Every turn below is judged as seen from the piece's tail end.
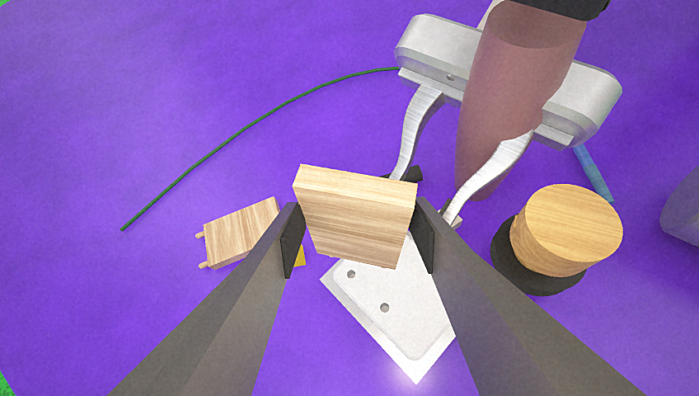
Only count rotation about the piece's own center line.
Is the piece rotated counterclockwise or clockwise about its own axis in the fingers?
clockwise
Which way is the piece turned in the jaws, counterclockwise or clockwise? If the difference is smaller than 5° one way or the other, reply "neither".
clockwise
